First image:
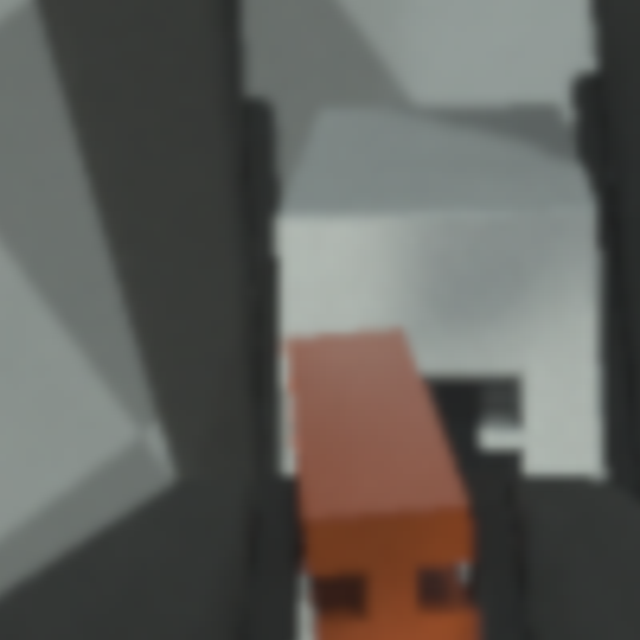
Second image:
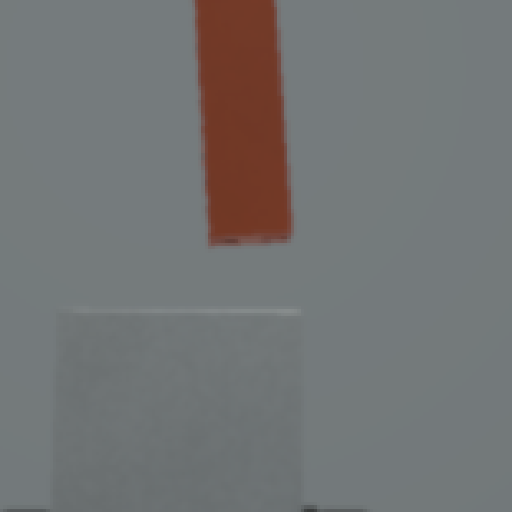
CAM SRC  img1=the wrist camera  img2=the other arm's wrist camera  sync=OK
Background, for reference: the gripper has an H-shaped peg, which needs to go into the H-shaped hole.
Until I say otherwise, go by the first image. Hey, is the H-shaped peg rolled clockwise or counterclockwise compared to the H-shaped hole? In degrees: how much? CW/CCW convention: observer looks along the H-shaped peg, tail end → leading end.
Counterclockwise, 3°
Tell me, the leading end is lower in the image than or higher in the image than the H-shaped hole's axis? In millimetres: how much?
Higher, 4.3 mm
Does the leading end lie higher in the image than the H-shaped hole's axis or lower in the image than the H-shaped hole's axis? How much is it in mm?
Higher, 4.3 mm
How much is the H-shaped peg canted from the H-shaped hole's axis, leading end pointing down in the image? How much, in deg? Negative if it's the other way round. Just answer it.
+1
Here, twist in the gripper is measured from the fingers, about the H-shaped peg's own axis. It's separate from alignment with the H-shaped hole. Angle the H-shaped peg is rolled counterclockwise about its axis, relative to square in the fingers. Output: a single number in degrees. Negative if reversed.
+3
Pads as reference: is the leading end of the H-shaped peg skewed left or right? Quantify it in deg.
Left, 3°
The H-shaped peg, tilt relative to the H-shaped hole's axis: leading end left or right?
Left
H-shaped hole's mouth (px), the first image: (460, 440)
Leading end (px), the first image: (348, 391)
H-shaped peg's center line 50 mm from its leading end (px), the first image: (389, 582)
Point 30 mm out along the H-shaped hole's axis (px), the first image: (462, 559)
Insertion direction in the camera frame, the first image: [0.02, 0.03, 1.00]
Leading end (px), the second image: (249, 240)
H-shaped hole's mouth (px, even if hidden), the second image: (175, 323)
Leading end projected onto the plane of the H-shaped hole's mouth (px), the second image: (249, 319)
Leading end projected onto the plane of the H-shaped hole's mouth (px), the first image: (351, 370)
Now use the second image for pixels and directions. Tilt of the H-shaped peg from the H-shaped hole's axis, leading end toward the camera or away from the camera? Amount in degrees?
Away, 1°
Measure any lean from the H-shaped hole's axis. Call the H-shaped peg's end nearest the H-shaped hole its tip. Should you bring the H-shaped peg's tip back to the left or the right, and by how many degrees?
The left, 4°
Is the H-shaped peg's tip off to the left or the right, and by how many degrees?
The right, 4°
